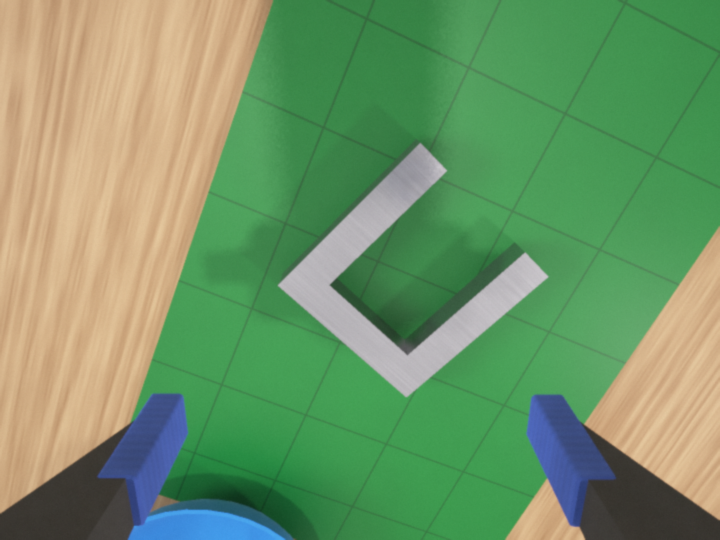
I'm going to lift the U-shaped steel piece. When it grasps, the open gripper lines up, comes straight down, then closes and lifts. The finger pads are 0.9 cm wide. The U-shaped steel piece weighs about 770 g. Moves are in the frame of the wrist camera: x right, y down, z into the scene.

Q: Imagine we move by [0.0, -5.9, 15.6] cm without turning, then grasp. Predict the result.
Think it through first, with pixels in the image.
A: Open fingertips: [282, 224] and [435, 225]
Their height above the table: 0.5 cm
Way in: clear.
The fingers overlap it by 1.5 cm from their tips.
Width at the pads: 3.6 cm
Once gripped, the pads press on it about 25° from head-on.
Weight: about 770 g
Center of mass: [398, 286], 4.0 cm horizontally from the middle of where it's gripped
That's more twist than the pads can resist.
Answer: It swings in the fingers, since they grip too far from its center of mass.

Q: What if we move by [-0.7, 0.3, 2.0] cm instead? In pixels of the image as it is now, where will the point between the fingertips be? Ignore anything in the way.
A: [332, 403]

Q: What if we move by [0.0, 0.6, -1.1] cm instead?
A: [357, 454]

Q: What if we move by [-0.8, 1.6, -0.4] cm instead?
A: [322, 490]

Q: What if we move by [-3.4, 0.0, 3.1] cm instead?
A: [245, 385]
